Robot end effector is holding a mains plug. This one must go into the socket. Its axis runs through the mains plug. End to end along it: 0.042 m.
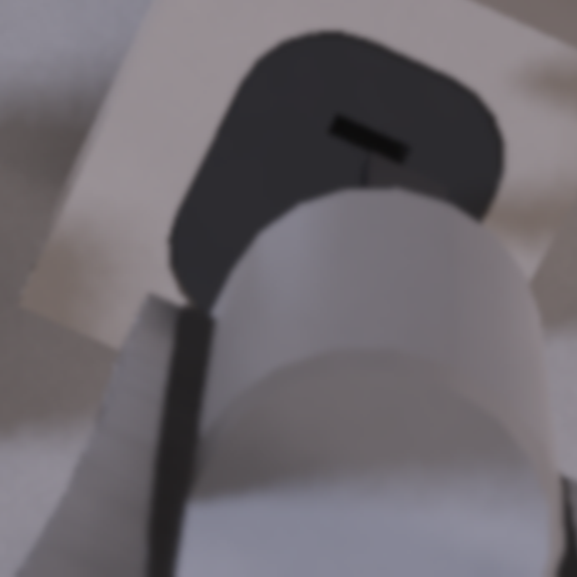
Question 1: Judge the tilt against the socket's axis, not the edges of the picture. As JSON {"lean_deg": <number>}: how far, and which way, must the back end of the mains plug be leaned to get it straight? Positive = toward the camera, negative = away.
{"lean_deg": -2}
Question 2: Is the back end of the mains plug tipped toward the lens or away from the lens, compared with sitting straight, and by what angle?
Toward the lens, 2°
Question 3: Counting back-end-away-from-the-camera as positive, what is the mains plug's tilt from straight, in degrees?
-2 degrees
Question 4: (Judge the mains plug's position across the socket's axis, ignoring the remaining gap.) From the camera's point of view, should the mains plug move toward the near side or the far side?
Toward the far side.
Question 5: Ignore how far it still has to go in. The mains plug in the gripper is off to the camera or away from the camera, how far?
To the camera, 2.5 mm.
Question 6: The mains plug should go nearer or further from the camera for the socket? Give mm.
Further, 2.5 mm.
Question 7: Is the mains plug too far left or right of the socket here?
right
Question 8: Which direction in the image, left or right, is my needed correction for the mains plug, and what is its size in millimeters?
Left, 2.7 mm
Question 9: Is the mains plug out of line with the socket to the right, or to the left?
right
